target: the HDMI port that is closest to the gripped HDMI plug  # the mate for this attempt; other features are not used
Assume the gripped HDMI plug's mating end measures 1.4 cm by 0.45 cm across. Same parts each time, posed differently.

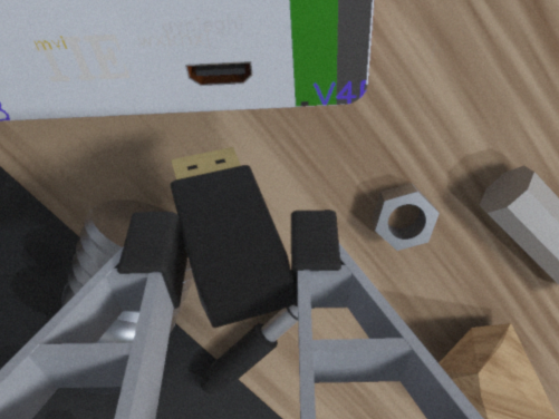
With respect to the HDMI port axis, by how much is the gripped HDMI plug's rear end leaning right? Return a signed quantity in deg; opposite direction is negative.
17
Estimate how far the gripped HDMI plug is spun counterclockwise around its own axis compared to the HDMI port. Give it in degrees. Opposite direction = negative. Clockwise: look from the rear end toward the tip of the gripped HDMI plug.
-3
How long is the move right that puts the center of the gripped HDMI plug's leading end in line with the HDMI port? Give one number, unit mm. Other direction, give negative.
1
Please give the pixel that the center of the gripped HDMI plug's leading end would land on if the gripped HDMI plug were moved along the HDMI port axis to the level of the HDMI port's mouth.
(211, 116)
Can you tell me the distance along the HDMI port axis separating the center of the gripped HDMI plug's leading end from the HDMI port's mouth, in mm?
17

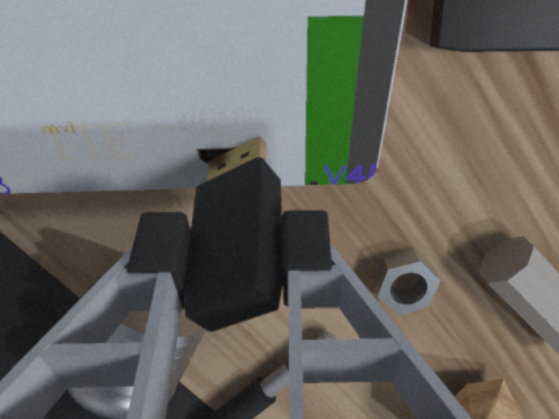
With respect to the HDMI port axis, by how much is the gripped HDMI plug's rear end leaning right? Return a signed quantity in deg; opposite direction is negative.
0
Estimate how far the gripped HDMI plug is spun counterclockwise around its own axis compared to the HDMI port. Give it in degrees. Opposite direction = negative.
30
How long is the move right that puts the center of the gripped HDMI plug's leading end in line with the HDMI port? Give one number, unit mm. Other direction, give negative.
-2
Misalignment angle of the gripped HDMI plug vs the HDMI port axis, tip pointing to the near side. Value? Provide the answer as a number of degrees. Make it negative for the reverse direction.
0
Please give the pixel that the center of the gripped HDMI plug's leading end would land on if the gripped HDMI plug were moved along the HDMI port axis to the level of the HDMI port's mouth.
(239, 154)
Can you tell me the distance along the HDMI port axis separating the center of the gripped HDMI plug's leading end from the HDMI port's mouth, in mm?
0

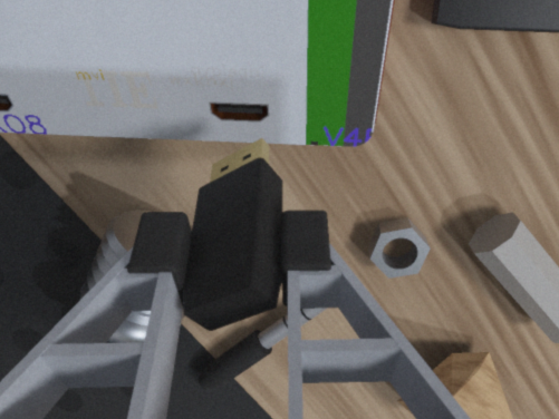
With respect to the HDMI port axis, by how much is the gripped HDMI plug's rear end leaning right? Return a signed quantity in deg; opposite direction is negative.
4
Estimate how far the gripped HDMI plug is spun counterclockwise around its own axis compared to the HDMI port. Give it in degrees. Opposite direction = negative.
32
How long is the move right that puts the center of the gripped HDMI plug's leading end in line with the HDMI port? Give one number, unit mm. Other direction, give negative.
-3
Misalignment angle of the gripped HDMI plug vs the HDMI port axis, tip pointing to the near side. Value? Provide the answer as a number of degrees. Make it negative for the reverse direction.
-3
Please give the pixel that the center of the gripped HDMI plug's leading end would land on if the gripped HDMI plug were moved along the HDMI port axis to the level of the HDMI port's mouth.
(252, 108)
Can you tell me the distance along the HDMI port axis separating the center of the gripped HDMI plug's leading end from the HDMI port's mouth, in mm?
18

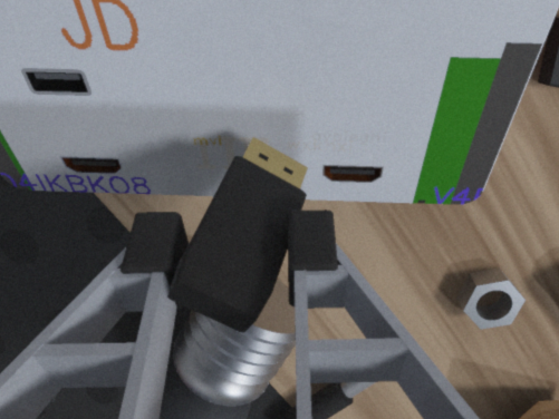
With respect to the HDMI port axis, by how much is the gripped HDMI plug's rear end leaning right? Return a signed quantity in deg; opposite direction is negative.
-12
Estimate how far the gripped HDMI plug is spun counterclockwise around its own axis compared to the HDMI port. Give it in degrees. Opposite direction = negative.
-26
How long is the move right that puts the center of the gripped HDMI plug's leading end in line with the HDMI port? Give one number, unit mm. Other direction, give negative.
18
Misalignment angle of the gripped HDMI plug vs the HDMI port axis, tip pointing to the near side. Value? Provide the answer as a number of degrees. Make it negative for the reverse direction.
1
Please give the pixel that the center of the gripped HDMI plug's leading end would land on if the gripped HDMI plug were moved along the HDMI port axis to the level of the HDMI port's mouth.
(279, 137)
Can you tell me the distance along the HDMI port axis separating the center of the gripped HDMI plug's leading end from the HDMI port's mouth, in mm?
7

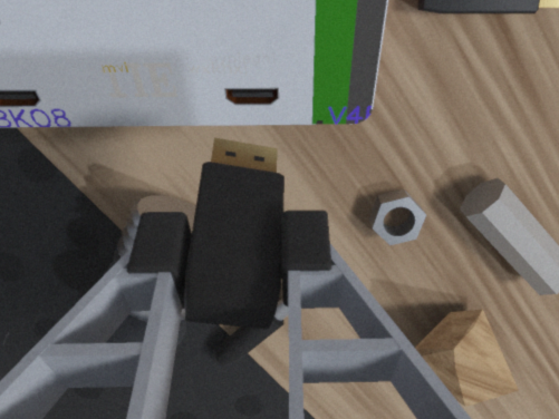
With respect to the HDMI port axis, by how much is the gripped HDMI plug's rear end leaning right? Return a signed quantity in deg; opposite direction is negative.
-1
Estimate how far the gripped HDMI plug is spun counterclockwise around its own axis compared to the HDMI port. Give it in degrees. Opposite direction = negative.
-13
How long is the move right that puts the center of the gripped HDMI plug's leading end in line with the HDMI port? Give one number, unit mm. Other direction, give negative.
1
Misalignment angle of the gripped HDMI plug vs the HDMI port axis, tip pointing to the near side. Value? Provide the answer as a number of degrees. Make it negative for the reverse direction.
5
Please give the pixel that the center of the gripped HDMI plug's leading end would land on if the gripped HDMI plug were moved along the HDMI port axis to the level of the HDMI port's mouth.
(251, 68)
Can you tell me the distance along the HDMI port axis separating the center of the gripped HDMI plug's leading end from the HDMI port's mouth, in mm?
33

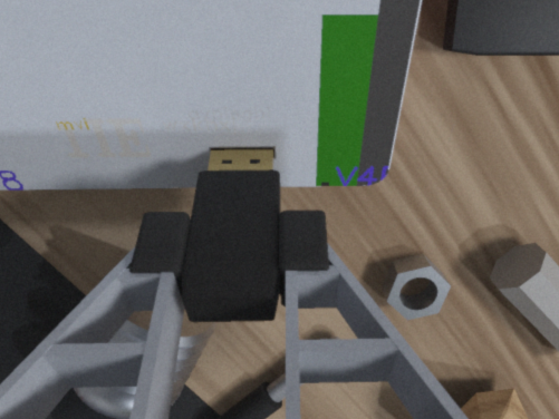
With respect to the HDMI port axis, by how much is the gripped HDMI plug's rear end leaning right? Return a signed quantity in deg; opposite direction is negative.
0
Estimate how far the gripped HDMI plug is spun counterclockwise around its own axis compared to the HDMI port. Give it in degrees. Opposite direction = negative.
0
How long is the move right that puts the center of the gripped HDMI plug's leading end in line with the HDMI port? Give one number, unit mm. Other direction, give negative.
0
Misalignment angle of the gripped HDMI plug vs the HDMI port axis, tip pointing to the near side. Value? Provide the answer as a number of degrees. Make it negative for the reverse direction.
0
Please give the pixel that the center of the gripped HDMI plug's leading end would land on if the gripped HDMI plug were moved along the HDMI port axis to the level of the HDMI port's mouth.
(243, 156)
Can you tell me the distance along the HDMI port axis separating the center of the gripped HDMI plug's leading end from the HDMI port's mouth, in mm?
0

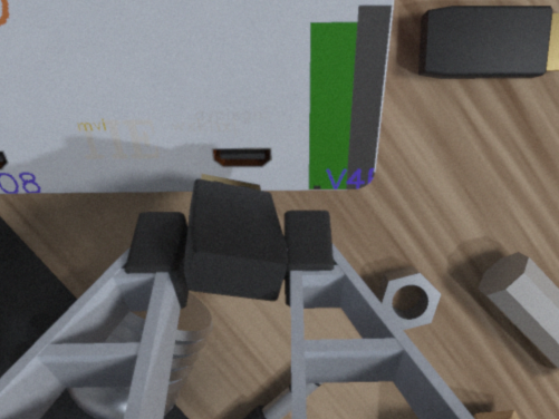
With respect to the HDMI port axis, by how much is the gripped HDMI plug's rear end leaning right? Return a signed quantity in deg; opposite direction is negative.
6
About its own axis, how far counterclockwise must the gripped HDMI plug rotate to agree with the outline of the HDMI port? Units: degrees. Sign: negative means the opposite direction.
16
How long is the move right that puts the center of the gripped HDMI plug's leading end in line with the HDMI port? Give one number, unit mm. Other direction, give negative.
2
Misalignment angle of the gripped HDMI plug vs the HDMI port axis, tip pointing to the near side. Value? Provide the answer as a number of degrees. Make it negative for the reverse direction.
-11
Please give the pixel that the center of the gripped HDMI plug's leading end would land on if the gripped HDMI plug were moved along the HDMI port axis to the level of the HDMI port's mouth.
(233, 166)
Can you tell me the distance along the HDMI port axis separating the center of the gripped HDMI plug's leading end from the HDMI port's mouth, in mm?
11

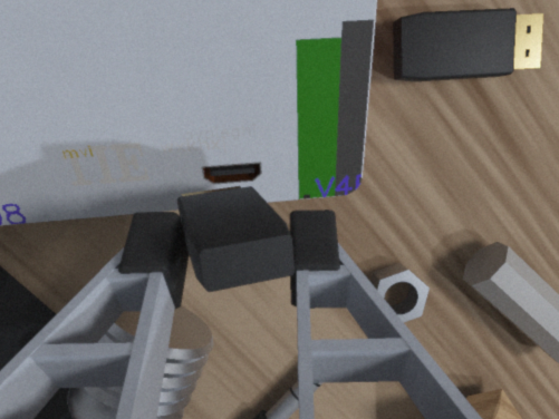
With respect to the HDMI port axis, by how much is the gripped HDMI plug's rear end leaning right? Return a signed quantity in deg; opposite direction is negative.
9
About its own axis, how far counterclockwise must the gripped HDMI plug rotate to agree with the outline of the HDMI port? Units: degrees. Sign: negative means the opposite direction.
1
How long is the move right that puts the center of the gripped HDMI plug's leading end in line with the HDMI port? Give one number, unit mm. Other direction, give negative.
5
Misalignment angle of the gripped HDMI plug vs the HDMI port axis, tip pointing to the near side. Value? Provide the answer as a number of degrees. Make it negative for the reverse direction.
-18
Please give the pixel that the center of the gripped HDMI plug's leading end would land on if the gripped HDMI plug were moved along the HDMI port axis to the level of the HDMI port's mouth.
(212, 177)
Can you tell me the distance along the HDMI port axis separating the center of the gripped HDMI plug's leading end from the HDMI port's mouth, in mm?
10
